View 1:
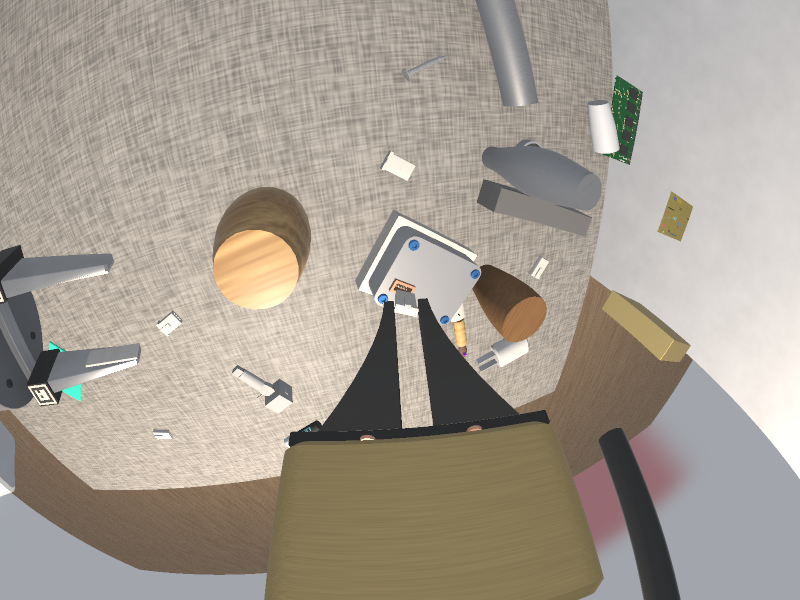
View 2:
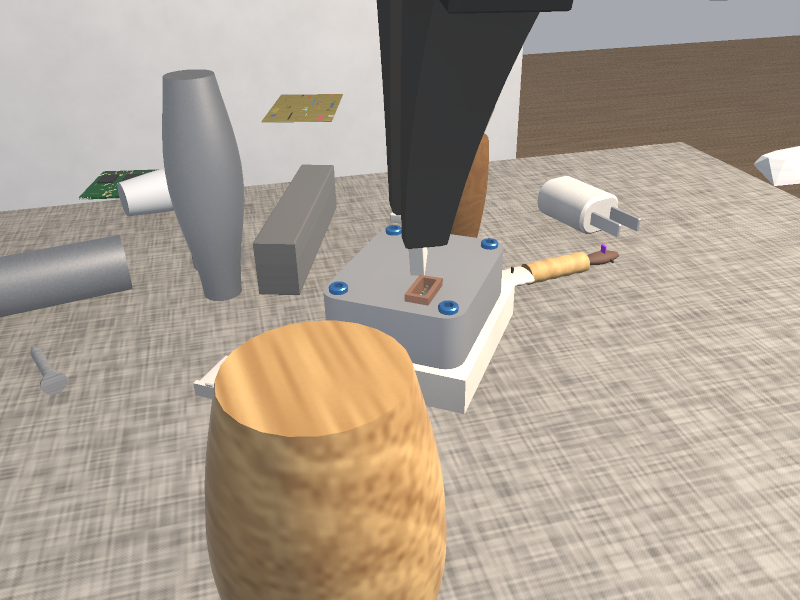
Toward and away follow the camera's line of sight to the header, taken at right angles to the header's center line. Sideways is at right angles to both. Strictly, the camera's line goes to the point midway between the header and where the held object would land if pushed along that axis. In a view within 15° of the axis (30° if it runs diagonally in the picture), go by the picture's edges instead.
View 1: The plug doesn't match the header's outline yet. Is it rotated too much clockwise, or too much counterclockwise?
It's rotated too much counterclockwise.

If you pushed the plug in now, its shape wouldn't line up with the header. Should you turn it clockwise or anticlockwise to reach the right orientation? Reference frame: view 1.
Turn it clockwise.

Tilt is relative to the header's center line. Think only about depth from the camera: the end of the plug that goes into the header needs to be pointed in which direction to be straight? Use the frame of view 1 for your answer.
Toward the camera

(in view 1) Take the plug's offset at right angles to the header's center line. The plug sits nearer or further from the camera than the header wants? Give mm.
Nearer, 2.4 mm.

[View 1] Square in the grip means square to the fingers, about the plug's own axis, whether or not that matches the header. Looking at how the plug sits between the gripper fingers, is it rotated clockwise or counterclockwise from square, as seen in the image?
Clockwise

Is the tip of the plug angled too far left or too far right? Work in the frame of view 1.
Too far right

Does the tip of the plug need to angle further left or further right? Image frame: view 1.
Further left
